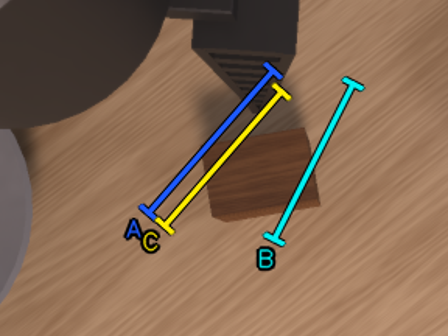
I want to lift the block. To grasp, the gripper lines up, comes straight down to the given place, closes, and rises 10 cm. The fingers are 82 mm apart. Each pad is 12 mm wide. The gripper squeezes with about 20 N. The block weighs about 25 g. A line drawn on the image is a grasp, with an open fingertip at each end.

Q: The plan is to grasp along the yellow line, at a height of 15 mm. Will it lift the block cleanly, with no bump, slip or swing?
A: No
